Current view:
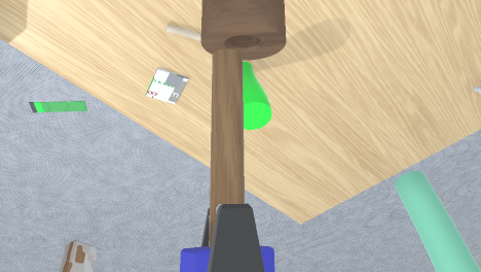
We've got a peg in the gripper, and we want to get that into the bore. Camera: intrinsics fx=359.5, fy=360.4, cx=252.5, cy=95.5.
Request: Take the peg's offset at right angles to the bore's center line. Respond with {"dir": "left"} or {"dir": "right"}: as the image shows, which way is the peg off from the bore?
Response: {"dir": "left"}

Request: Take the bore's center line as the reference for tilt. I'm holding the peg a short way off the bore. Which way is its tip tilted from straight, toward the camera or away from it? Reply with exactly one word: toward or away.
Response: away

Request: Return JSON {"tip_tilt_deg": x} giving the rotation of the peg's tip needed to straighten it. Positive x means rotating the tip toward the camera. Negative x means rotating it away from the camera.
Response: {"tip_tilt_deg": 2}

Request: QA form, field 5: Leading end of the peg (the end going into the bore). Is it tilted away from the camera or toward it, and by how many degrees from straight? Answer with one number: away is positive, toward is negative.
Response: 2°
